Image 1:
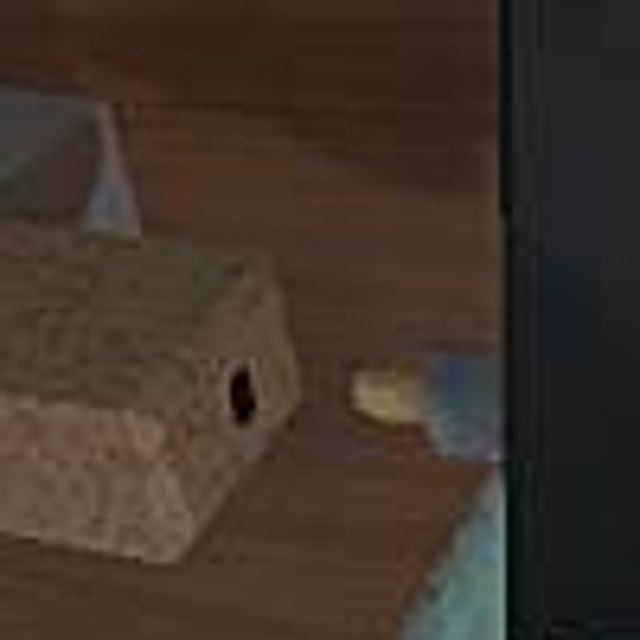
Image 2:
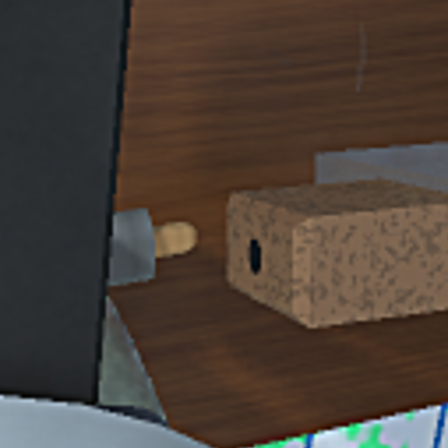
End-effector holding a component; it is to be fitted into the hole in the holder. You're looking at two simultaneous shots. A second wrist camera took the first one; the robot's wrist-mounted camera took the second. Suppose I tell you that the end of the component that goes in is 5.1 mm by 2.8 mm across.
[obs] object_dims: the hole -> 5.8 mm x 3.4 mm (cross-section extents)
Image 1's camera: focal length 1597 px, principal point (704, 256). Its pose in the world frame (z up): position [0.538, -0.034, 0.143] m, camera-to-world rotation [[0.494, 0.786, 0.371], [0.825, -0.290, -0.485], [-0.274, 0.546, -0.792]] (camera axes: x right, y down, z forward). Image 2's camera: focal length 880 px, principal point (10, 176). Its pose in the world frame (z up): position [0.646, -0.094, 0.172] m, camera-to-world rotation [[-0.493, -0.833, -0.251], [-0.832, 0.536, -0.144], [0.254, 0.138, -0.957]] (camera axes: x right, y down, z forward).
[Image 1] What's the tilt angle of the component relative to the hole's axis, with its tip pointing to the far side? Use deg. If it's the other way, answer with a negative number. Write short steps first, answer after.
If it were straight, the component would be seen about 64° from end-on
It's seen about 62° from end-on
Its back end leans 64 - 62 = 2° to the near side, so its tip points to the far side
Answer: 2
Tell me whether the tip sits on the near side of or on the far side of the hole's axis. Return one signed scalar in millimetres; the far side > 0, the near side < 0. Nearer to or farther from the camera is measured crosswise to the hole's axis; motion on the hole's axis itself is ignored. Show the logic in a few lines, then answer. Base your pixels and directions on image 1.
Image 1: tip at (357, 390), hole at (242, 397)
Image 2: tip at (193, 235), hole at (254, 256)
Let g be the gap along the axis, d the offset away from image 1's camera, and s the offset downward in image 1
s ≈ -2.2 mm
In image 1 it looks 9.9 mm out along the axis: 0.87 g + 0.5 d = 9.9
In image 2 it looks -4.5 mm across the axis (down is positive): -0.85 d - 0.52 s = -4.5
Solving: g = 7.6 mm, d = 6.6 mm
Answer: 6.6
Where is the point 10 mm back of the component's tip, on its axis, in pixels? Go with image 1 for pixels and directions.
(457, 400)
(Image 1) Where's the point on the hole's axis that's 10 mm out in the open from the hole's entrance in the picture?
(344, 413)
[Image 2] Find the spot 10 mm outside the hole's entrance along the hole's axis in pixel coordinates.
(197, 262)
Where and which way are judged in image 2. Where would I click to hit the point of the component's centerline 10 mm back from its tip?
(136, 245)
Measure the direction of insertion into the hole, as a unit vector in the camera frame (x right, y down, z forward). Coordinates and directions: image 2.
[0.97, -0.08, 0.25]
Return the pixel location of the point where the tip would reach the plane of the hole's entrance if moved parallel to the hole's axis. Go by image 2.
(235, 231)
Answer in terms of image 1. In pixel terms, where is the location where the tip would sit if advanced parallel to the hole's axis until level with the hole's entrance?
(283, 379)
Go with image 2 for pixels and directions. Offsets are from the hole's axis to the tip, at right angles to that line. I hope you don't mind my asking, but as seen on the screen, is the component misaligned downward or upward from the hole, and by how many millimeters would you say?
Upward, 4.4 mm
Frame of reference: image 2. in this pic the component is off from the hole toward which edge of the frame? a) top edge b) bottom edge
a
